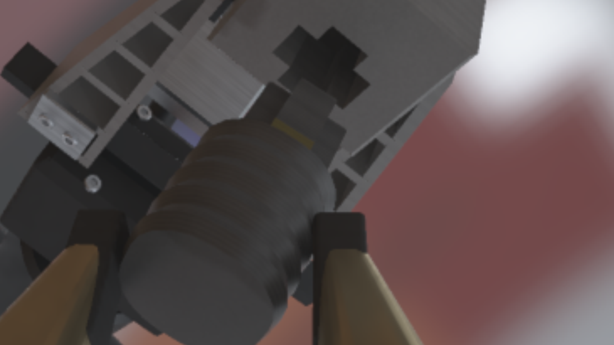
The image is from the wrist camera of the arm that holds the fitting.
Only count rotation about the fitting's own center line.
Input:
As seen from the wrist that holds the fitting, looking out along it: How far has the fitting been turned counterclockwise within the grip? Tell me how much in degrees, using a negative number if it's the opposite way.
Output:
-28
